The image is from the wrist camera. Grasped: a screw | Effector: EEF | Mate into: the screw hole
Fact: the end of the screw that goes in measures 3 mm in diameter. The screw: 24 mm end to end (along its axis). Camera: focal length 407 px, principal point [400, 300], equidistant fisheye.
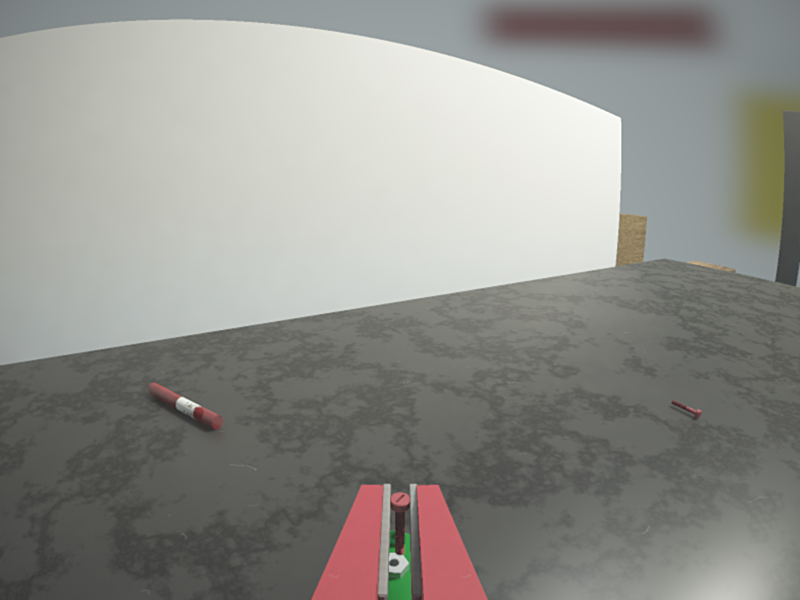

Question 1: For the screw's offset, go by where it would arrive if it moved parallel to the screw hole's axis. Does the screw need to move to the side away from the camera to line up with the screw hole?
Yes
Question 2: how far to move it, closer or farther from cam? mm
farther, 1.3 mm
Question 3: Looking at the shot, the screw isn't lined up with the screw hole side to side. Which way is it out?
Right
